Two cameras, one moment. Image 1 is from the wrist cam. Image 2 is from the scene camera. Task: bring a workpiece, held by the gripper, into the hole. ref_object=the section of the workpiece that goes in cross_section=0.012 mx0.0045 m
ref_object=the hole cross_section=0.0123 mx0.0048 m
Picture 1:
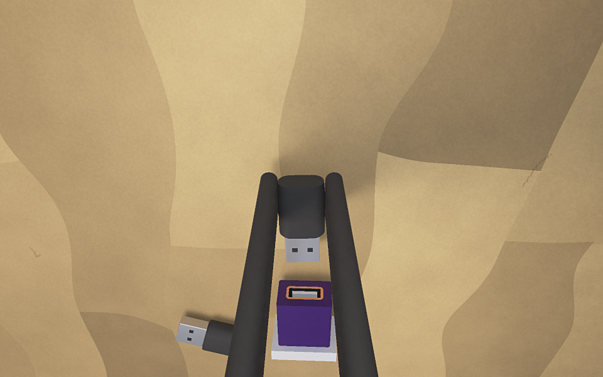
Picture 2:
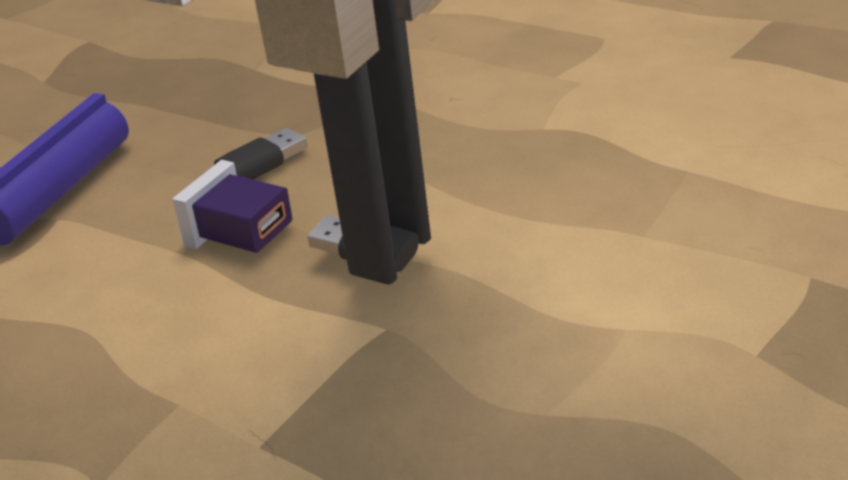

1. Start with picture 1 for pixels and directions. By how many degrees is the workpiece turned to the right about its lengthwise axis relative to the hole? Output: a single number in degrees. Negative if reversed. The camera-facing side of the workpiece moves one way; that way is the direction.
2

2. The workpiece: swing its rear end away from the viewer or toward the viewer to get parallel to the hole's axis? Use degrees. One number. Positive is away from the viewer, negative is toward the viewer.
0

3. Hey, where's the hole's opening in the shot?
x=304, y=292

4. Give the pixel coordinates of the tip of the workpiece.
x=302, y=258

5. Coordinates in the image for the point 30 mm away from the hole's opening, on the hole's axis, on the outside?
x=305, y=229

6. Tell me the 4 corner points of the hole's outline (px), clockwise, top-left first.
x=289, y=287, x=320, y=288, x=320, y=298, x=288, y=297

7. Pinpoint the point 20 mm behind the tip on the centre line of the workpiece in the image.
x=301, y=212

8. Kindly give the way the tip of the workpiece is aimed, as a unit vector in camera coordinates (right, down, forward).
[0.02, 0.86, 0.51]

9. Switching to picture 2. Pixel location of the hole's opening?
x=271, y=220

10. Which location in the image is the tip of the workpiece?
x=317, y=230

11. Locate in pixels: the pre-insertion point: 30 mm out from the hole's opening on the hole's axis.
x=350, y=240

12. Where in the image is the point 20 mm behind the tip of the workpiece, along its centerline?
x=372, y=243

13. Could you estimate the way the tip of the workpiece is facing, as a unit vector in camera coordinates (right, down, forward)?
[-0.88, -0.21, 0.42]

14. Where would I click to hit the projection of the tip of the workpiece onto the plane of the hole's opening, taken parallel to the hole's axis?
x=273, y=218

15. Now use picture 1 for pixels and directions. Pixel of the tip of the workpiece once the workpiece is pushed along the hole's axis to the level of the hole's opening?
x=302, y=292
